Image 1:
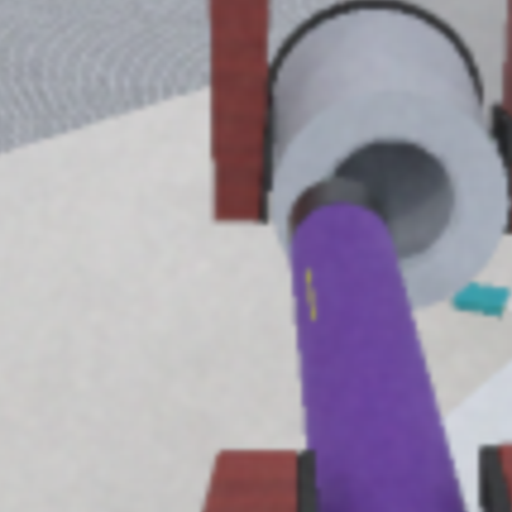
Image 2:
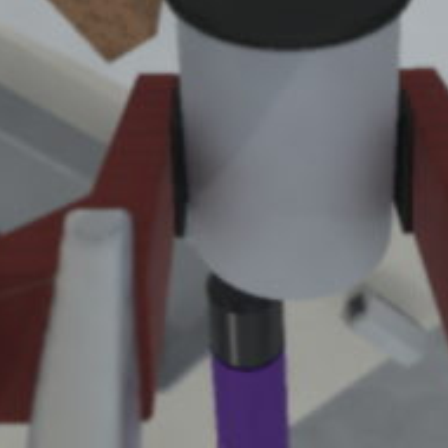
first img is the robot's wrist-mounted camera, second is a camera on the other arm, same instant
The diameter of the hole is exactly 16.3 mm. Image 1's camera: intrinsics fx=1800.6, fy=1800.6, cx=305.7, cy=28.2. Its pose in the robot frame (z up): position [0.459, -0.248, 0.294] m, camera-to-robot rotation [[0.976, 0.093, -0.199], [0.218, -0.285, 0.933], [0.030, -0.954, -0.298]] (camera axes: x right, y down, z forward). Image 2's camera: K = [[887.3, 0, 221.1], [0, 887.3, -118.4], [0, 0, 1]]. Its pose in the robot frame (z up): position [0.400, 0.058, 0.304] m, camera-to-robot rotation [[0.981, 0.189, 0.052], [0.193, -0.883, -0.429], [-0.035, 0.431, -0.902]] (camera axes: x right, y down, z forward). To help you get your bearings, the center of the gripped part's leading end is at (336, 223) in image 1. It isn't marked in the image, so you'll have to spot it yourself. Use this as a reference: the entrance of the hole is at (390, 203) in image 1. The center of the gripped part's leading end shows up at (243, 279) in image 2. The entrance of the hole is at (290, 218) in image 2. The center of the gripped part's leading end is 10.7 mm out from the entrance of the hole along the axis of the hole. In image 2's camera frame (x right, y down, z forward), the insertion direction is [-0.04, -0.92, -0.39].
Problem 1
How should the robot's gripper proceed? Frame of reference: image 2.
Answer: Tilt the gripped part's tail end 5° to the far side, pivoting on its leading end. Move the gripped part 7.2 mm right. Then push it straight in.
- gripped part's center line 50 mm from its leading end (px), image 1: (364, 380)
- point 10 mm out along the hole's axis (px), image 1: (395, 233)
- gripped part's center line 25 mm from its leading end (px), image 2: (251, 403)
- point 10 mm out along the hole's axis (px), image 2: (290, 268)
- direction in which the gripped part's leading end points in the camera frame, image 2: [-0.05, -0.95, -0.32]
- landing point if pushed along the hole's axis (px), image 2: (241, 225)
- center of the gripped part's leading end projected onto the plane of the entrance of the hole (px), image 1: (333, 192)
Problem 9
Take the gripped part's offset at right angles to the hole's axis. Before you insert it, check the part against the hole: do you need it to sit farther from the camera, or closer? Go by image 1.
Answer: Farther
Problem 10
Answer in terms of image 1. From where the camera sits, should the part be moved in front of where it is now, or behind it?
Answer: behind
